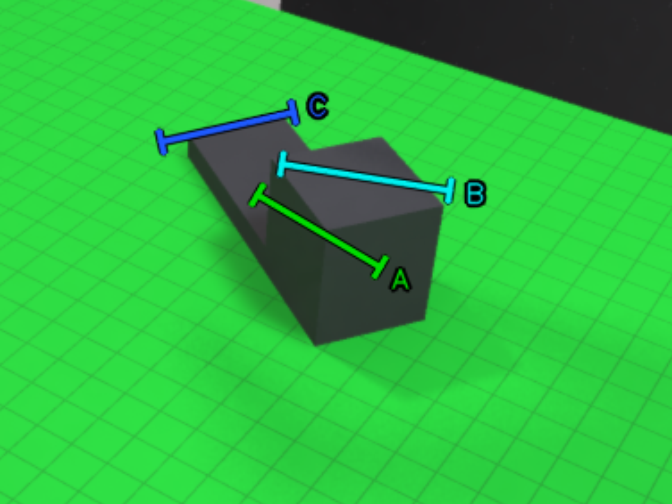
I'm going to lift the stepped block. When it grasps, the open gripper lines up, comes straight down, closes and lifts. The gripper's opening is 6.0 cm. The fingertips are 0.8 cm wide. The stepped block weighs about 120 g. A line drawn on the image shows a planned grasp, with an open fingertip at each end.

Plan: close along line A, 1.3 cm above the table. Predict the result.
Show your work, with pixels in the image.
Open fingertips: (257, 194) and (380, 267)
Way in: a finger hits the stepped block at (394, 190).
Answer: A finger hits the stepped block on the way in.
